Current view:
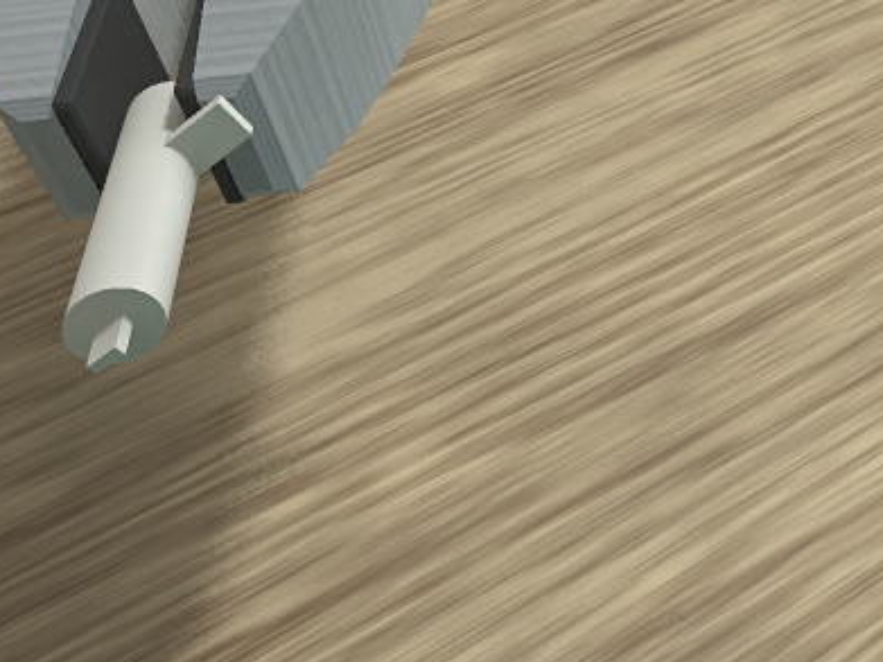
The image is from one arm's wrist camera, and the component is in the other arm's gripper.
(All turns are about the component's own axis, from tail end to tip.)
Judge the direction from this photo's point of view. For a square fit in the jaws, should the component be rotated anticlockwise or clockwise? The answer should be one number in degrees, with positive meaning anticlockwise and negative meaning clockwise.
-27
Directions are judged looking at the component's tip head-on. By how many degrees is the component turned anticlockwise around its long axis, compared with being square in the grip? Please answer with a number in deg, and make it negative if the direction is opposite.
27
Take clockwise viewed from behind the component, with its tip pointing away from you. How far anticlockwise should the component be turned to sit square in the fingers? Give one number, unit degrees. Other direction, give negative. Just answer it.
27
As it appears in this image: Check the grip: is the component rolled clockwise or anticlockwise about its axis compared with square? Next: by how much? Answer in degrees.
27° anticlockwise
